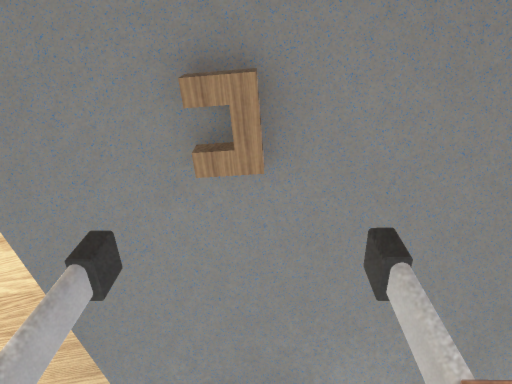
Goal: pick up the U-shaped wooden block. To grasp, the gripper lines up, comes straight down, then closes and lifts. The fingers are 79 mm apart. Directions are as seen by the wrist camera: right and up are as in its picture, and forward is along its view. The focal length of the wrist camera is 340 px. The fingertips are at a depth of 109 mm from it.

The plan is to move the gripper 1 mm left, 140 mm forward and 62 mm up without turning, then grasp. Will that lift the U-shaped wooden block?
Yes.

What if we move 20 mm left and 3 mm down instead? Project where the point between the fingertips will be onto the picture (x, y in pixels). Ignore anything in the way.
(176, 259)

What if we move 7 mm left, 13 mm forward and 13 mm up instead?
(221, 207)
